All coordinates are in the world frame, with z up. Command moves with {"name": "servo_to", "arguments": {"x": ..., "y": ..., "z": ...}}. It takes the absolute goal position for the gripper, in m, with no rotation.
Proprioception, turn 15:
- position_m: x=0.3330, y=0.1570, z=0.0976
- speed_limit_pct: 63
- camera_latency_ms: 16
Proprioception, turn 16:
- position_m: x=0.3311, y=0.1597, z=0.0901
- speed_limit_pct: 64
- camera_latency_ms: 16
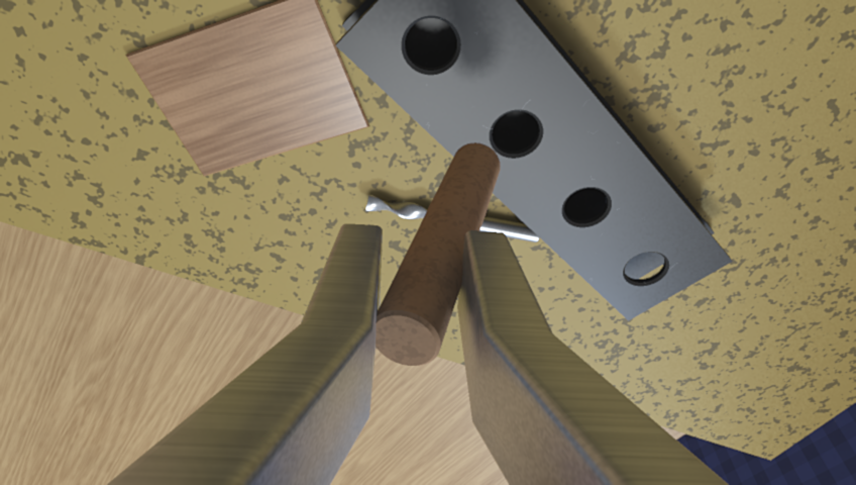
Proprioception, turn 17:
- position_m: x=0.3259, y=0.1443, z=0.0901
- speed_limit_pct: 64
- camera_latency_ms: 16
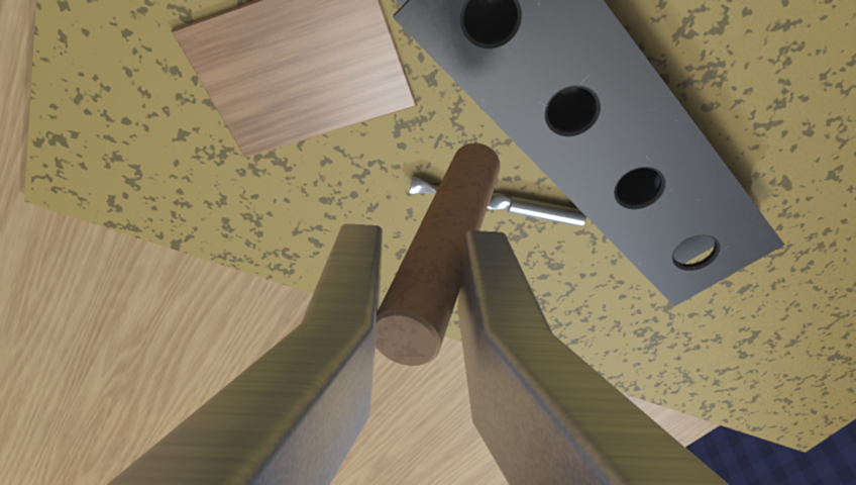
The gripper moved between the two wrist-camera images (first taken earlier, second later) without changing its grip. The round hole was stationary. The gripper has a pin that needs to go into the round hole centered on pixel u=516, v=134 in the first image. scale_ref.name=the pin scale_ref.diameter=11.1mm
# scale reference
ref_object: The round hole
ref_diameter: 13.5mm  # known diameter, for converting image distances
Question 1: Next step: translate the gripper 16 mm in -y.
{"name": "servo_to", "arguments": {"x": 0.3259, "y": 0.1283, "z": 0.0901}}

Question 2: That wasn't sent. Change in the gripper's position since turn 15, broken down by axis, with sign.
x=-0.0071, y=-0.0127, z=-0.0075
